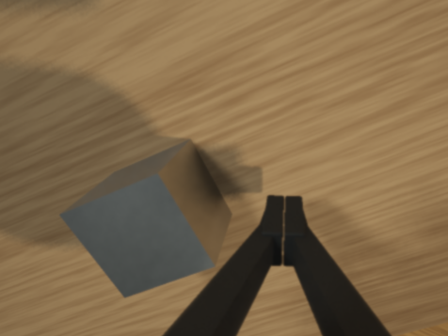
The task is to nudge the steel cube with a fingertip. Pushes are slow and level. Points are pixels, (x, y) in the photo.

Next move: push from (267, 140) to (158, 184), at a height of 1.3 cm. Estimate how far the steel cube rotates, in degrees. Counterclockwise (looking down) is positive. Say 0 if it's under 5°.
37
